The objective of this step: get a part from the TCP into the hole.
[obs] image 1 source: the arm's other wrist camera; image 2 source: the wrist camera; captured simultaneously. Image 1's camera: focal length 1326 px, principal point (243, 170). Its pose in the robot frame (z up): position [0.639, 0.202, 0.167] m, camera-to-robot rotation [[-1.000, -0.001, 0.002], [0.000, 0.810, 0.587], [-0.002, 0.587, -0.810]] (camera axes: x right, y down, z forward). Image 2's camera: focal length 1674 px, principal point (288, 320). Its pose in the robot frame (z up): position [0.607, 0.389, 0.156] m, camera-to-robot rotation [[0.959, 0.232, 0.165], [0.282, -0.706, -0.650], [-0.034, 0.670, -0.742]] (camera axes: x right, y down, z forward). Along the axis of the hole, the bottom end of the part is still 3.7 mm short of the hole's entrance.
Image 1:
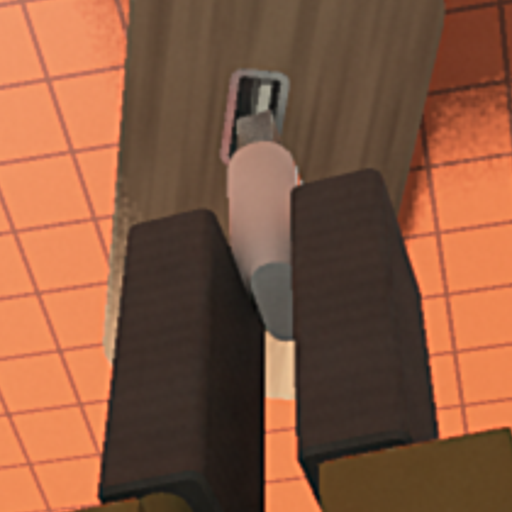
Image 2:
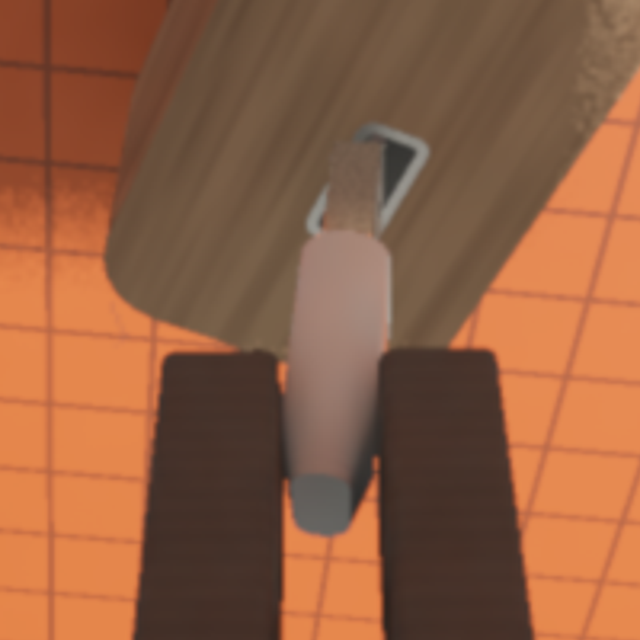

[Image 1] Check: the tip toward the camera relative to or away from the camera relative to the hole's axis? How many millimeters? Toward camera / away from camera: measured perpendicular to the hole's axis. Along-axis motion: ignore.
away, 2.9 mm

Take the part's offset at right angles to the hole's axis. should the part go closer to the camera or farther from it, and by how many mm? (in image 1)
closer to the camera, 2.9 mm

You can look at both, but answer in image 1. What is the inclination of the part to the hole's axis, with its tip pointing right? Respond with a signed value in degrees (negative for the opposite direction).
-2

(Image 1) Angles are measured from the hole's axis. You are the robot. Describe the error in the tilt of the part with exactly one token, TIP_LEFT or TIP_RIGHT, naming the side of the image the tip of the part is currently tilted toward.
TIP_LEFT

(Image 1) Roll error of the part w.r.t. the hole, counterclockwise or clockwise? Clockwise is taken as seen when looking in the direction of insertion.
counterclockwise

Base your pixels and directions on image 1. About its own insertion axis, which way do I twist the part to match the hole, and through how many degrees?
Clockwise, through 25 degrees.

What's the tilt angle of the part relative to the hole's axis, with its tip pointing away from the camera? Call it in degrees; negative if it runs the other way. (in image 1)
11

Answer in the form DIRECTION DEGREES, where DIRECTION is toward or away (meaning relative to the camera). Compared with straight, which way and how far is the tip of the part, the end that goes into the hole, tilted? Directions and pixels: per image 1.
away 11

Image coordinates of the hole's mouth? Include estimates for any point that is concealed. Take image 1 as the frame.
(254, 120)

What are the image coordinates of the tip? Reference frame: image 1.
(267, 155)

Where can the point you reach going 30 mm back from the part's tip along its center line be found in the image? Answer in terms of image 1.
(279, 275)

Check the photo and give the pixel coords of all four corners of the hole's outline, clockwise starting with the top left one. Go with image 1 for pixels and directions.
(239, 75), (281, 79), (268, 163), (227, 159)

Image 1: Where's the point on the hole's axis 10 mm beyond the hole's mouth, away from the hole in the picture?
(254, 166)

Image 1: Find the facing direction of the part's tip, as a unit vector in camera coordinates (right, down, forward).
[-0.02, -0.43, 0.90]

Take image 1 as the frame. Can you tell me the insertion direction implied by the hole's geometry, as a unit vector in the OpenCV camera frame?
[0.00, -0.59, 0.81]

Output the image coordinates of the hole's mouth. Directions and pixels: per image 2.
(366, 188)

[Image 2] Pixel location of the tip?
(358, 185)

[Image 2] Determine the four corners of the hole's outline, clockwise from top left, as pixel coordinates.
(369, 130), (420, 149), (363, 243), (314, 226)

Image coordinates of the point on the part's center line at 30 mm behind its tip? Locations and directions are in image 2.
(327, 450)

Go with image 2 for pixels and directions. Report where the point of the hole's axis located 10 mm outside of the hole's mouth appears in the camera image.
(366, 254)

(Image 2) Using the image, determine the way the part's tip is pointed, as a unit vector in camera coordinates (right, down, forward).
[0.11, -0.78, 0.61]

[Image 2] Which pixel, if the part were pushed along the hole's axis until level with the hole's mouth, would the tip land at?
(358, 161)

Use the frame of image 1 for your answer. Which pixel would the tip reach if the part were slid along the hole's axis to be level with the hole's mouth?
(267, 138)
